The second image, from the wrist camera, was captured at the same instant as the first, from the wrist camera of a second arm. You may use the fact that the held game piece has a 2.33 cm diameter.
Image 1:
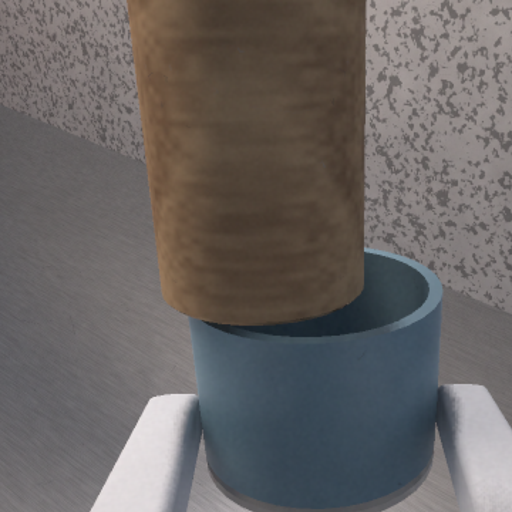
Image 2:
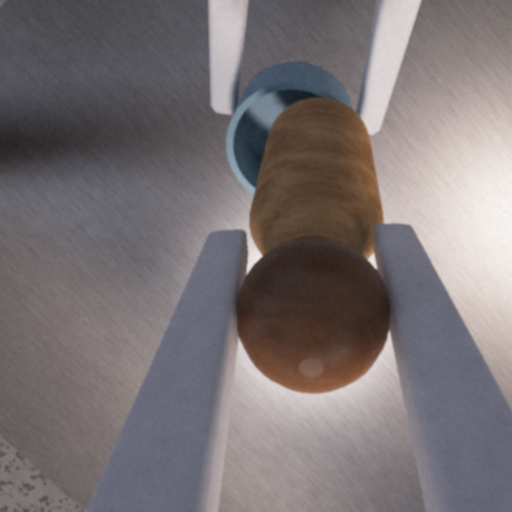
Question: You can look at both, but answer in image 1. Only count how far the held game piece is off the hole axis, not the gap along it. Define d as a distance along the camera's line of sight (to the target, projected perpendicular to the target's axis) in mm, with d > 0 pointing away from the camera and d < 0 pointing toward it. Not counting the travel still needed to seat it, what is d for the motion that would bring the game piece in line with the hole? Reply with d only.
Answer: 1
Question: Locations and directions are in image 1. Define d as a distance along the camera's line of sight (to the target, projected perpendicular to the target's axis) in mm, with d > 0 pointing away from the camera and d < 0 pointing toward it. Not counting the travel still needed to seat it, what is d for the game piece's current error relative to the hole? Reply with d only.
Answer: -1
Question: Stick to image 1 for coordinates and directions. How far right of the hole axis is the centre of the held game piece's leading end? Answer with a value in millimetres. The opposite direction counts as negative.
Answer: -6
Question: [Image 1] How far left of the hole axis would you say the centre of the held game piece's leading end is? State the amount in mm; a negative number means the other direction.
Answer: +6
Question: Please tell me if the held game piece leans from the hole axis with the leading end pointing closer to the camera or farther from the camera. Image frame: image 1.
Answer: Closer
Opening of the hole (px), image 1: [314, 287]
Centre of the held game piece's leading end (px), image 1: [263, 288]
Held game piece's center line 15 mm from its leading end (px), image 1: [256, 156]
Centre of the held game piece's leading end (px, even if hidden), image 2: [318, 146]
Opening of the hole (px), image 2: [292, 147]
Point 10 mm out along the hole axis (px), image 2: [290, 164]
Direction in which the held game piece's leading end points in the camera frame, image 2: [0.04, -0.46, 0.89]
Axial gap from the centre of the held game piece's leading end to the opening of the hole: 1 mm
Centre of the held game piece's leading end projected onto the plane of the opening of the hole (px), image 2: [318, 145]
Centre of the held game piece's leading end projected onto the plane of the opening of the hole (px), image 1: [264, 293]
